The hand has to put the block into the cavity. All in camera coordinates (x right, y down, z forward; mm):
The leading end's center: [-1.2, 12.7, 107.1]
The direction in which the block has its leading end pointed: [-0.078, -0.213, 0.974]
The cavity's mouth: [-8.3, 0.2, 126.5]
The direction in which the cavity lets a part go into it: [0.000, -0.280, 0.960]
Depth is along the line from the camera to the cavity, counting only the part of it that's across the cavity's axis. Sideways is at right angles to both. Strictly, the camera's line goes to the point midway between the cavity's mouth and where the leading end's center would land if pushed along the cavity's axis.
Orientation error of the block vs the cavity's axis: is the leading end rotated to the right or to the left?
Left
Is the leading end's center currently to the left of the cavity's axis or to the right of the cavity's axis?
Right
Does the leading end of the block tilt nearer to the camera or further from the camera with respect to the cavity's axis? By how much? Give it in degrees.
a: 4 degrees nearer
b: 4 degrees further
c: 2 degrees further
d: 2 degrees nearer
b
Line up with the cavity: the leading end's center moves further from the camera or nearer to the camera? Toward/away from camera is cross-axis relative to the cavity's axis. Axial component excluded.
Nearer
